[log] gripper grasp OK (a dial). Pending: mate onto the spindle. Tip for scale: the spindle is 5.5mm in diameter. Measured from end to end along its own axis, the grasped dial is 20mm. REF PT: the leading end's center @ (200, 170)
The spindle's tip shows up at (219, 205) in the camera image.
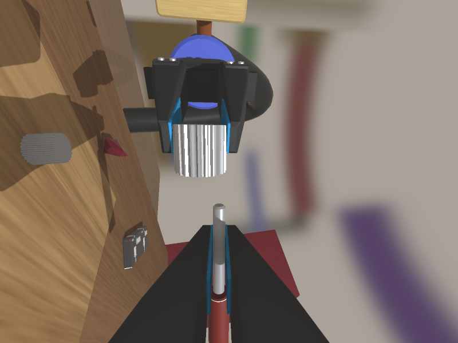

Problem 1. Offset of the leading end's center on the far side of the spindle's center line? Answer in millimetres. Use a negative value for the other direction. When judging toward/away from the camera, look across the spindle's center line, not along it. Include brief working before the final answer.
Leading end at (200, 170), spindle at (219, 205)
Gap along the axis ≈ 14.1 mm
Pushed straight on, it lands at (201, 200)
Its miss has a component of 5.2 px to the far side
Scale that way ≈ 0.86 px/mm
Offset = 5.2 / 0.86 = 6.0 mm
Final answer: 6.0

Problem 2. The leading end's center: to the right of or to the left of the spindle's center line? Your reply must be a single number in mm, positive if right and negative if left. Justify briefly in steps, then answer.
Leading end at (200, 170), spindle at (219, 205)
Gap along the axis ≈ 14.1 mm
Pushed straight on, it lands at (201, 200)
Its miss has a component of 17.7 px left
Scale that way ≈ 2.23 px/mm
Offset = 17.7 / 2.23 = 7.9 mm
Final answer: -7.9

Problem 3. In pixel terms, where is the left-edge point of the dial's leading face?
(176, 170)

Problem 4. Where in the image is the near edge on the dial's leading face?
(199, 176)

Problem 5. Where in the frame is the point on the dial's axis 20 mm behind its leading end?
(200, 124)

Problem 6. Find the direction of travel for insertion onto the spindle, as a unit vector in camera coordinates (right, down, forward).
[-0.02, 0.97, 0.24]

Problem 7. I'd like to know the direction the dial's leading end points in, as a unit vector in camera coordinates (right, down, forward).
[-0.02, 0.97, 0.24]

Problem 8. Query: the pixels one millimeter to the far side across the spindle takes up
0.9
